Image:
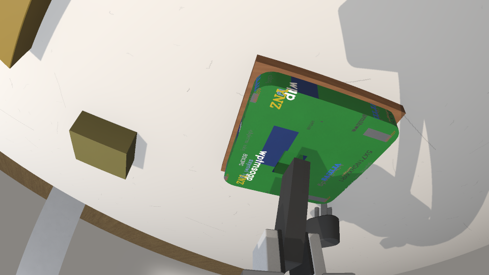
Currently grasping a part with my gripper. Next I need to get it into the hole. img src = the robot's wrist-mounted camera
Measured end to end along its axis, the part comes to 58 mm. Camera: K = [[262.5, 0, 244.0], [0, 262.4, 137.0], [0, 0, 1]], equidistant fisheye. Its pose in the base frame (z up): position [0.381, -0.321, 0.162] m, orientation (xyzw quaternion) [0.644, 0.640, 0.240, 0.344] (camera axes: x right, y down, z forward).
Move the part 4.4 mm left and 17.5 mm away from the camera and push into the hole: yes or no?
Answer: No. Swing the part's back end 3.6° right, pivoting on its tip. Then make that move, and slide it straight in.
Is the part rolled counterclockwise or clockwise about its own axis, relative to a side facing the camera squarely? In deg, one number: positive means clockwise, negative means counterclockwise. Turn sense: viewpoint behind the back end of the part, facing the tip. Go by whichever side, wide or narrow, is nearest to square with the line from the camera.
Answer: 18.3
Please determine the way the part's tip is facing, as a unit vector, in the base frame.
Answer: [0.02, 0.06, -1.00]
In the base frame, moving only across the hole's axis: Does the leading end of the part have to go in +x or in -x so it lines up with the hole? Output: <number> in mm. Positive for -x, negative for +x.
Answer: -17.8
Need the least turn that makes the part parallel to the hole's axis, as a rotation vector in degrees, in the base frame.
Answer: [-4, 1, 0]
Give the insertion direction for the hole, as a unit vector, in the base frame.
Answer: [0.00, 0.00, -1.00]
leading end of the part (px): (295, 168)
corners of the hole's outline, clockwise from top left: (284, 150), (307, 156), (292, 176), (271, 171)
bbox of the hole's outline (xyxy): [271, 150, 307, 176]
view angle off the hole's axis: 54.5°
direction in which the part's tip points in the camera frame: [0.19, -0.73, 0.66]
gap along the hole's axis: 15.4 mm
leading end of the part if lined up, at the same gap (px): (288, 184)
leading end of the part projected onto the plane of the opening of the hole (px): (296, 148)
